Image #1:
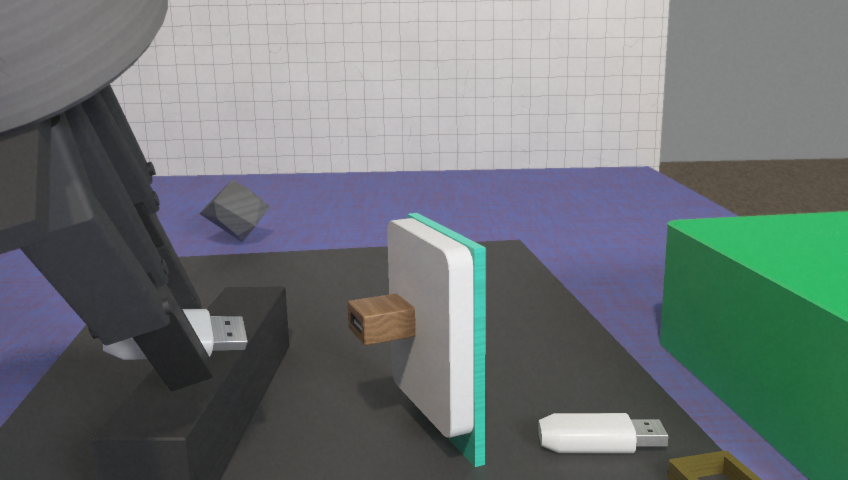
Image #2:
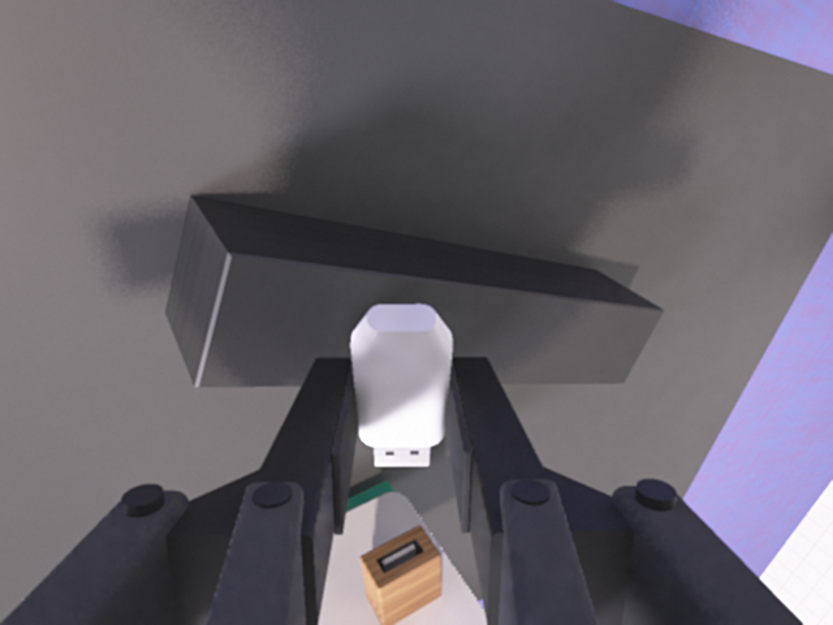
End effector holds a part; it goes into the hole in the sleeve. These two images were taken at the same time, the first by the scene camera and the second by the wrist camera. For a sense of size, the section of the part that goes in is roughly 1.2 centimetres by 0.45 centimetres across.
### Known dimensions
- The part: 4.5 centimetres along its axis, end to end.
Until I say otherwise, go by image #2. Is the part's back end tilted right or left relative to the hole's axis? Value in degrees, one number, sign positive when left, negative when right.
-2
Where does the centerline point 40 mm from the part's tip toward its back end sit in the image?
(401, 338)
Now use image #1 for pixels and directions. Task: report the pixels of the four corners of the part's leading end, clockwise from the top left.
(242, 315), (247, 341), (245, 350), (239, 324)
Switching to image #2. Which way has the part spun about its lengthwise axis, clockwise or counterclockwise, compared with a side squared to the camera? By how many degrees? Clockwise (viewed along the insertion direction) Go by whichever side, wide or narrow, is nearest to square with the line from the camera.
0°
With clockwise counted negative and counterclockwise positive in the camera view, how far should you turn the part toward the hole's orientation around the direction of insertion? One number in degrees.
+29°
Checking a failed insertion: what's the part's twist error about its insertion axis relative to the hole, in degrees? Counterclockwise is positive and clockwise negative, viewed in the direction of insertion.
-29°
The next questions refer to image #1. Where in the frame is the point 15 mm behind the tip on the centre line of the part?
(199, 333)
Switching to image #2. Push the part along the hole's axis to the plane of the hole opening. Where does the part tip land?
(410, 561)
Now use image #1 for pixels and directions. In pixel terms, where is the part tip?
(243, 332)
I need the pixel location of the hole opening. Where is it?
(355, 322)
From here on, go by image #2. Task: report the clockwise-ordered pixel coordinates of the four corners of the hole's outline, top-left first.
(375, 559), (415, 537), (424, 551), (383, 574)
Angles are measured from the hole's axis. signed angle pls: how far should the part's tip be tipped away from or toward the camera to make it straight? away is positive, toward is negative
-11°
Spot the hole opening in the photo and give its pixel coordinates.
(400, 555)
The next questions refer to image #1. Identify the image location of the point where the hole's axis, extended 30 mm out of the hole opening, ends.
(275, 336)
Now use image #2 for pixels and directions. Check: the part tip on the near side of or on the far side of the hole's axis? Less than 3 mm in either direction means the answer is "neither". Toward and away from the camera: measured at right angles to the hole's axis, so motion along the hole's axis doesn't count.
neither
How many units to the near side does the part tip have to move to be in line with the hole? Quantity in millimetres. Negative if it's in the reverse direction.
-1.9
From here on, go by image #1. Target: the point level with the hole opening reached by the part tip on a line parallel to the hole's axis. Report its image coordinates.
(354, 314)
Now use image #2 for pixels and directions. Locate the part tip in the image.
(402, 457)
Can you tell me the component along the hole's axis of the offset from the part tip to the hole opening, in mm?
40.5 mm
